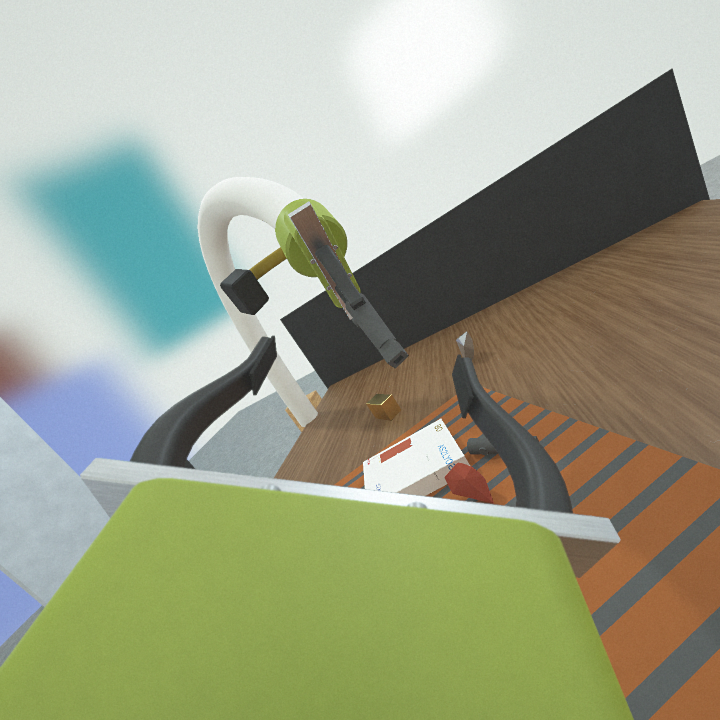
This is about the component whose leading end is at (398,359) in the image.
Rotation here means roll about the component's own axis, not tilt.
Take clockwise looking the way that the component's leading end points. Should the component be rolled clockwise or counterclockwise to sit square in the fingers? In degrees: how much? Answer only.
18° counterclockwise
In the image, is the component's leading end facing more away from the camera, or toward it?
toward
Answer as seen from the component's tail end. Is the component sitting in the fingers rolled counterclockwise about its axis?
no
